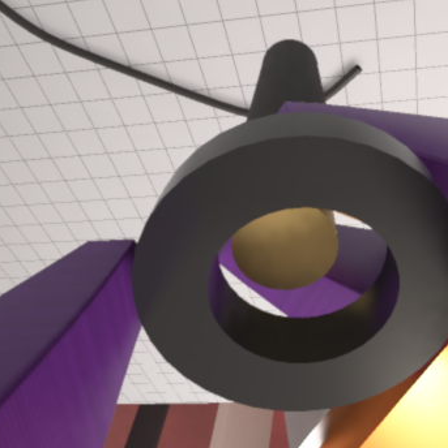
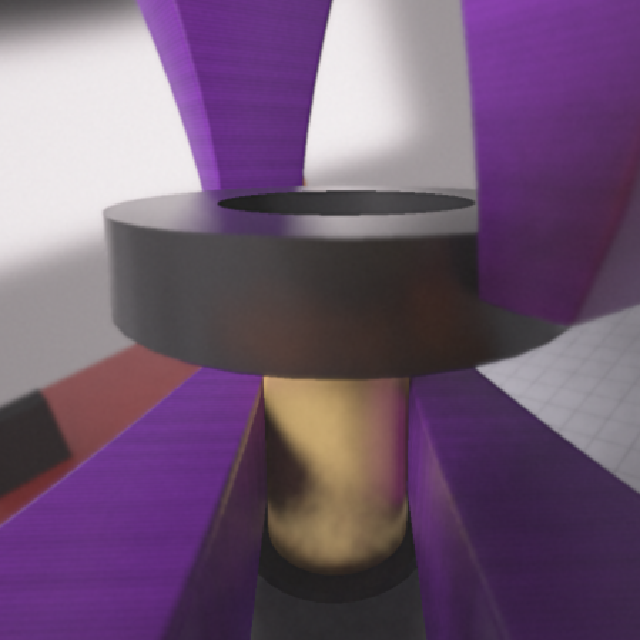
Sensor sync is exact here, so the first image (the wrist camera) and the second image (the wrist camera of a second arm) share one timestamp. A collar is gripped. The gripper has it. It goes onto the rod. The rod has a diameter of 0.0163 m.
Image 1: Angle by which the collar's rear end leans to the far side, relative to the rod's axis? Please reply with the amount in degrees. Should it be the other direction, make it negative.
0
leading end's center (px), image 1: (303, 250)
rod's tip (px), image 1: (285, 246)
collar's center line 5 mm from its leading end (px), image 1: (304, 272)
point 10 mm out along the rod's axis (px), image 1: (284, 291)
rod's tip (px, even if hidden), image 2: (336, 288)
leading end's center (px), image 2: (347, 286)
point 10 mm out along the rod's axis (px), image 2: (335, 196)
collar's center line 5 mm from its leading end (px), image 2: (347, 239)
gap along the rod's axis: 0.9 mm
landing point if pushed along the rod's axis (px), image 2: (347, 294)
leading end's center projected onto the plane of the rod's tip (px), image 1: (303, 247)
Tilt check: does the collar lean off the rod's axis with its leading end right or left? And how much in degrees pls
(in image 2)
0°
